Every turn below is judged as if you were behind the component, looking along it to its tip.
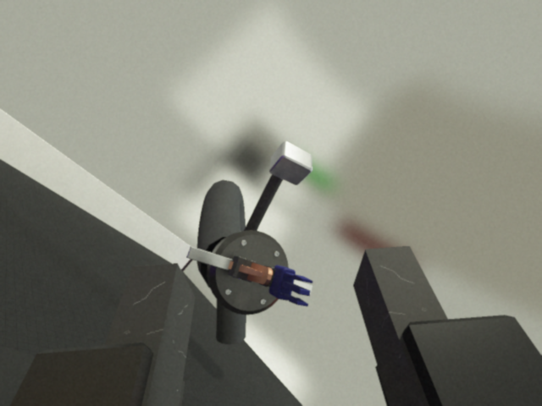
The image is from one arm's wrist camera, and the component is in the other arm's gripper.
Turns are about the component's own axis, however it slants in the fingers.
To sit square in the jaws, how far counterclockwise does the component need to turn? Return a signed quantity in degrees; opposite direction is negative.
5
